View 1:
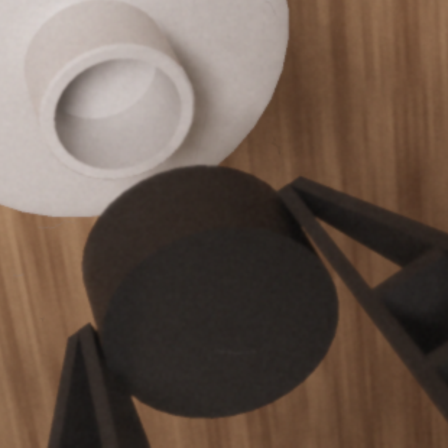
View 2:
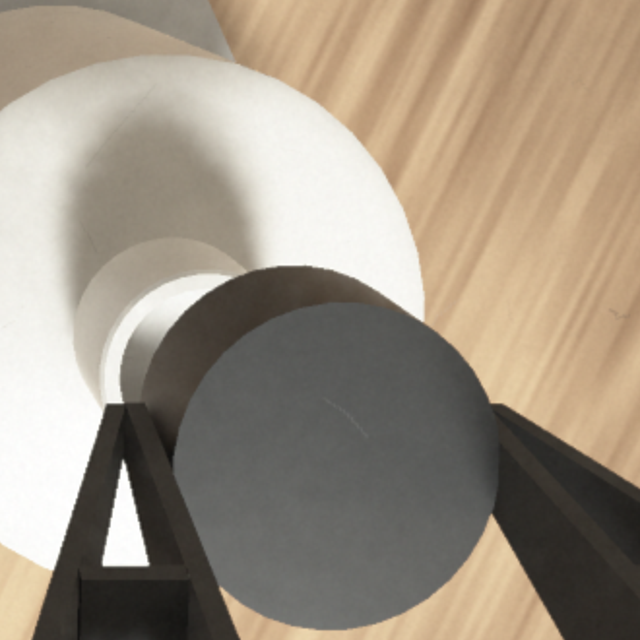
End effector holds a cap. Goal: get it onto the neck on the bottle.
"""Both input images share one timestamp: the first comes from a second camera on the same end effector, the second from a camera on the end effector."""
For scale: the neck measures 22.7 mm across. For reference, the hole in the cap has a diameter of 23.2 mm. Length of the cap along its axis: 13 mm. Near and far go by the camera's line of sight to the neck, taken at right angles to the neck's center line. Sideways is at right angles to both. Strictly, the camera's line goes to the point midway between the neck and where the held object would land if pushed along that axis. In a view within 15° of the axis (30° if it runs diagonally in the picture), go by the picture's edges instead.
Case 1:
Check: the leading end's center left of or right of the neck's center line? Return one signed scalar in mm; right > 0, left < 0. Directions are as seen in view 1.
1.3
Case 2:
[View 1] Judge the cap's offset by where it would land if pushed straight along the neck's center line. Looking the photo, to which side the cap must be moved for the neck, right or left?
Left
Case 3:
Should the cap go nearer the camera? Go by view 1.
Yes
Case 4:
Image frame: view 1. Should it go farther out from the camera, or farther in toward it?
Farther in toward the camera, 4.9 mm.
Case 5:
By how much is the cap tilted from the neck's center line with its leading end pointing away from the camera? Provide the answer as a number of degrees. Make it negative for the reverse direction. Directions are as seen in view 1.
0
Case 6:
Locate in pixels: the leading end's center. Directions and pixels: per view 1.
(190, 257)
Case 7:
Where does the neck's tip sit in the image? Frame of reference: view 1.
(117, 115)
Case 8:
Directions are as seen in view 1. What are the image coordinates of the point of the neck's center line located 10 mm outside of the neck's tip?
(133, 153)
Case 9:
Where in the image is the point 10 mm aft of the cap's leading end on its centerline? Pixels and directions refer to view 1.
(213, 311)
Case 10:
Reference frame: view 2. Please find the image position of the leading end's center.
(288, 415)
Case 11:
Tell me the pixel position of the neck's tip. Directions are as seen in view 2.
(206, 375)
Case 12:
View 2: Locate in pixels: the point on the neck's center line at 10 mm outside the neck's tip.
(233, 406)
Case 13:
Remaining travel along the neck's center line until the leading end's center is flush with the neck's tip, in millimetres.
27.5 mm
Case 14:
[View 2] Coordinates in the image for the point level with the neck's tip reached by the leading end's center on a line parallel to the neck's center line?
(205, 328)
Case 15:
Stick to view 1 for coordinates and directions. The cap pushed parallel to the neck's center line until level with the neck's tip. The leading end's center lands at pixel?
(137, 137)
